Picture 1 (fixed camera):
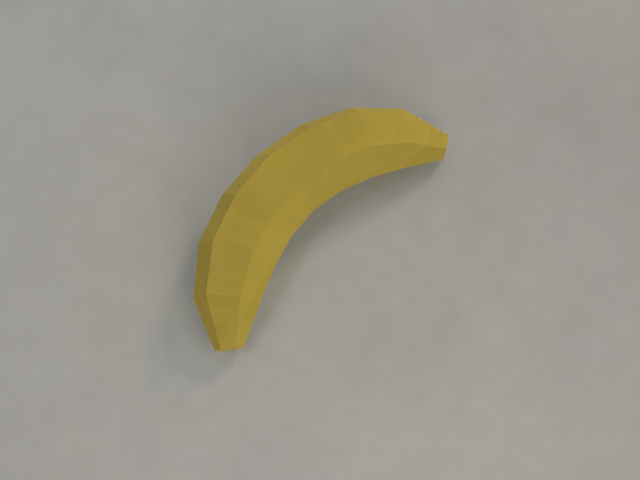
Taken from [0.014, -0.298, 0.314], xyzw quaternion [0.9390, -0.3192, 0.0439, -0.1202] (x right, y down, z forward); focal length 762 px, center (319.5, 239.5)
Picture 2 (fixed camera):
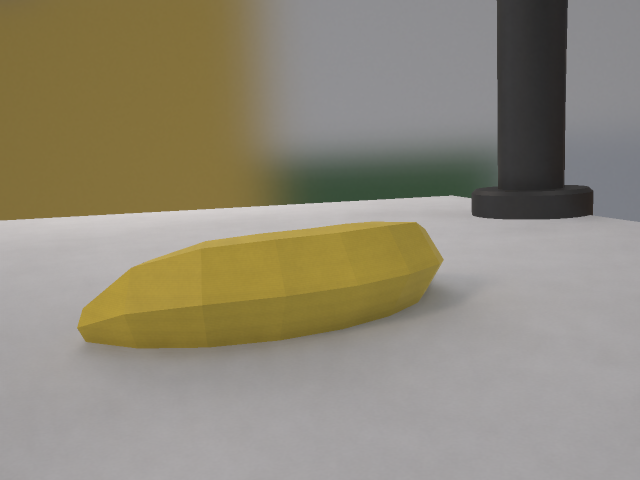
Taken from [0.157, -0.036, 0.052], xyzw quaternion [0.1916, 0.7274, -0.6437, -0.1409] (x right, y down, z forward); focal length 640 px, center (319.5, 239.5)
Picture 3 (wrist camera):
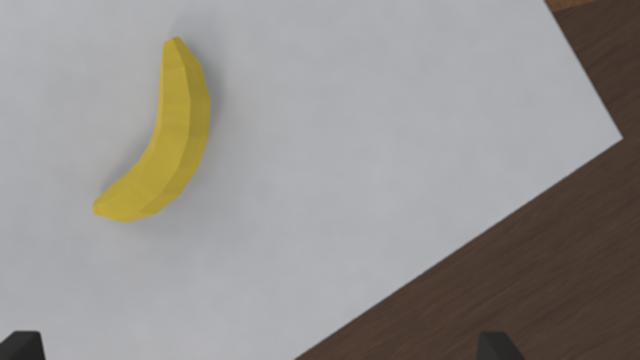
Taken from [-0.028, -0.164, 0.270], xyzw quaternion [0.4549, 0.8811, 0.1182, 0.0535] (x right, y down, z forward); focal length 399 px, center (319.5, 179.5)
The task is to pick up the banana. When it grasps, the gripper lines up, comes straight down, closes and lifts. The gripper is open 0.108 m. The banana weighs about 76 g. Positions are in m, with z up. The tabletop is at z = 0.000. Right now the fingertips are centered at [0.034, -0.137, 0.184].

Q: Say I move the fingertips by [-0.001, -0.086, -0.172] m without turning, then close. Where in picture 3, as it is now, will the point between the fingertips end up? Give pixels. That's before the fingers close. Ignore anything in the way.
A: [183, 98]

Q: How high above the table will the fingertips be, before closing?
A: 0.011 m

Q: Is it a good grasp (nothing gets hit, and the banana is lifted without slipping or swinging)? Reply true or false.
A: true
